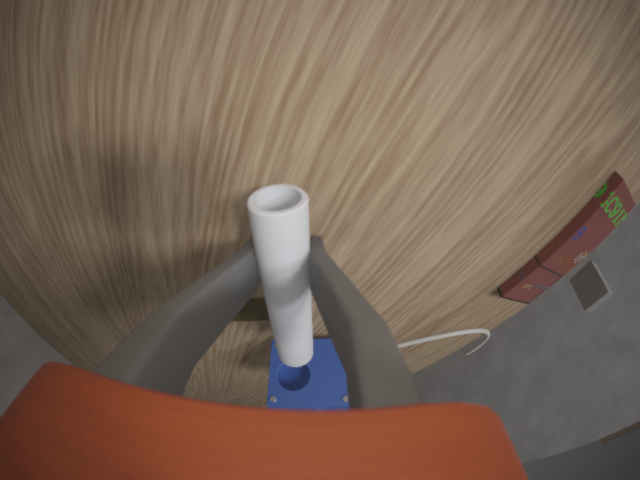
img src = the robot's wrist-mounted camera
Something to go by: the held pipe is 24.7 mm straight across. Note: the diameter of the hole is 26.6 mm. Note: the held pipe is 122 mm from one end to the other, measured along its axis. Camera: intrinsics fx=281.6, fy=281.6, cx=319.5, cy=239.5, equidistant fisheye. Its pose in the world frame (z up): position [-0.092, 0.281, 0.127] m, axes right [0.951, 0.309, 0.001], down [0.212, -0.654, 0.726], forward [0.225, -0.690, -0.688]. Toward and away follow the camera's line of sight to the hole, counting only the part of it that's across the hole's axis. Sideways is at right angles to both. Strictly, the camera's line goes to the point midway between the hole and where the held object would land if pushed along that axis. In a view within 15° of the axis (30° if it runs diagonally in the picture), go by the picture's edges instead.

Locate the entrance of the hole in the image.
[293, 374]
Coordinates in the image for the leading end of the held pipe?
[295, 351]
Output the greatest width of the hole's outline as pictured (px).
32
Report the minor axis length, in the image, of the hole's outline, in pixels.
30
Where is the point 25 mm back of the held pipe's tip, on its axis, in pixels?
[293, 332]
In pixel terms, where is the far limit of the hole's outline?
[286, 361]
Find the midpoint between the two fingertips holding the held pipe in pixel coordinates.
[286, 254]
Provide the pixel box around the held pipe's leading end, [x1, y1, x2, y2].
[278, 336, 313, 366]
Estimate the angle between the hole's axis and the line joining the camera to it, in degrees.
19
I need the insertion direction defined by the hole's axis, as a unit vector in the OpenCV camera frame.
[0.08, 0.69, 0.72]
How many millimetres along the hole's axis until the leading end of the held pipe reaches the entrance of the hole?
Hard to tell from this far: probably 34 to 59 mm. A closer look would settle it.
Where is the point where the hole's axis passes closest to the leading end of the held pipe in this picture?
[284, 359]
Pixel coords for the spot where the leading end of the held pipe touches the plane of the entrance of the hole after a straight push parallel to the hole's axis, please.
[302, 367]
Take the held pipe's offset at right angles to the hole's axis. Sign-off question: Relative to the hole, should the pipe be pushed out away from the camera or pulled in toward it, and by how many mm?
In toward the camera, 2.0 mm
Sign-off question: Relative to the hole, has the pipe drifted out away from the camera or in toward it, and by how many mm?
Out away from the camera, 2.0 mm
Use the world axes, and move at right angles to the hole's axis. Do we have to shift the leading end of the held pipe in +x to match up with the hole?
No
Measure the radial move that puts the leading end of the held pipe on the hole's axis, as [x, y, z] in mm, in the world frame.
[-7.2, -3.0, 6.4]
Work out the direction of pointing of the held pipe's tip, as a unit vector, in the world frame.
[0.31, -0.94, 0.13]
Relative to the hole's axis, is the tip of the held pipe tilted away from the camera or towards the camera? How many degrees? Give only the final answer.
5 degrees towards
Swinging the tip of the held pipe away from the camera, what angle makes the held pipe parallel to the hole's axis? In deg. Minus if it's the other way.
5
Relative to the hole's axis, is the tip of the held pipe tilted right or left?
Left
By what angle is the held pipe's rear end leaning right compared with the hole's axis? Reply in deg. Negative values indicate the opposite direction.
8
